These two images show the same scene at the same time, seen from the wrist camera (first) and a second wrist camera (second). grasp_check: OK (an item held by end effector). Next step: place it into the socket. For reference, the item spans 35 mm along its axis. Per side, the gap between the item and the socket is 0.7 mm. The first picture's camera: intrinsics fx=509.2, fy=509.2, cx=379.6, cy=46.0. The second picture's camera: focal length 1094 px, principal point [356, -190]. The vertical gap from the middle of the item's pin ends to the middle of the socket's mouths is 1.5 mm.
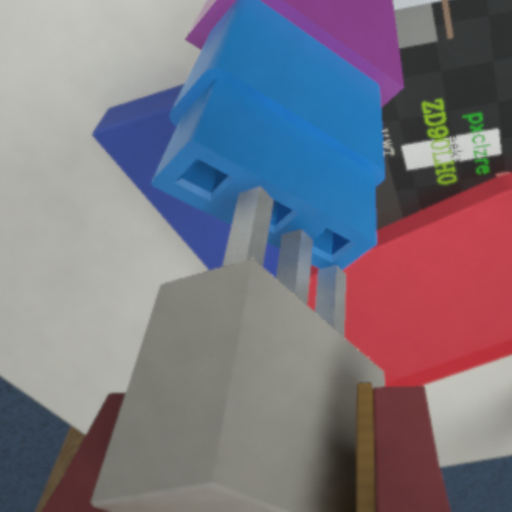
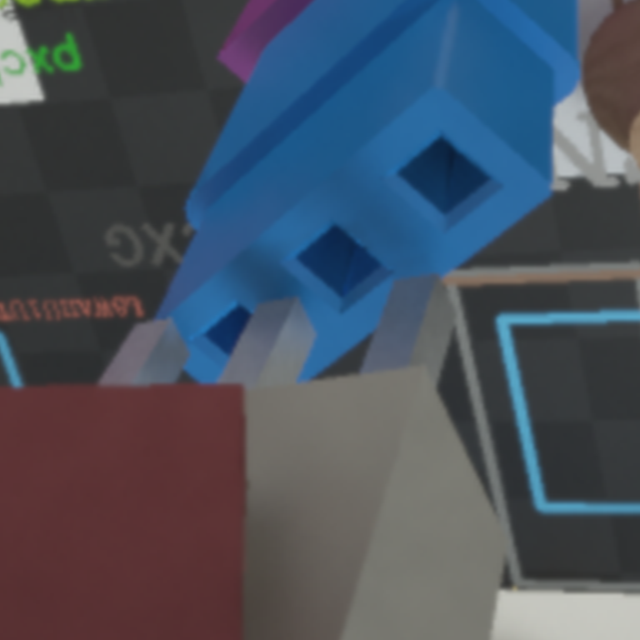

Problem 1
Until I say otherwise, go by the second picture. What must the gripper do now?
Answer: Swing the item's back end 6 degrees right, pivoting on its leading end. Roll it 24 degrees counterclockwise, as seen from its back end. Shift the item 2.5 mm right and 4.9 mm towards the camera. Then slide it straight in.
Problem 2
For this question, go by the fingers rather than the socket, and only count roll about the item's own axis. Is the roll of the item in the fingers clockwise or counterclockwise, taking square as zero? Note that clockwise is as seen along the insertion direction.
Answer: Counterclockwise
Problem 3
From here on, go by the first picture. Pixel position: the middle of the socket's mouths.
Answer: [270, 215]
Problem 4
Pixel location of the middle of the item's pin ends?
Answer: [297, 237]
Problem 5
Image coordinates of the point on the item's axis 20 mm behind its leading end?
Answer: [281, 378]
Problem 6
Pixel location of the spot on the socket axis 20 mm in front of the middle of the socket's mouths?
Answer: [246, 343]
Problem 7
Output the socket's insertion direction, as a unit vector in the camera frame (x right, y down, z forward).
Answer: [-0.03, -0.53, 0.85]
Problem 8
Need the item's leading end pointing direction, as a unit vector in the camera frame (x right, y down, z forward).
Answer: [-0.03, -0.61, 0.79]
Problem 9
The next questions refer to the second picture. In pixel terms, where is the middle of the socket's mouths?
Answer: [336, 267]
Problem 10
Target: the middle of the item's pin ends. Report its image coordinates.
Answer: [287, 319]
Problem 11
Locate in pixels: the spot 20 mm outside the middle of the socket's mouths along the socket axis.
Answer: [269, 502]
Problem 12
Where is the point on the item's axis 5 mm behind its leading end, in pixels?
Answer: [263, 368]
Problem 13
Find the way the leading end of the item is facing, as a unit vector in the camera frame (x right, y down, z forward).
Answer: [0.29, -0.30, 0.91]
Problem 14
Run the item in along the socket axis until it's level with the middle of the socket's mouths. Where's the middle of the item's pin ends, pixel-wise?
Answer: [292, 304]
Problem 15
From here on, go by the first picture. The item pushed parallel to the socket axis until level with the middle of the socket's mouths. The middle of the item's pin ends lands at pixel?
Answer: [298, 229]
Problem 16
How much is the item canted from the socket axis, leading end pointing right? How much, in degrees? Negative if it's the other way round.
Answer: -1
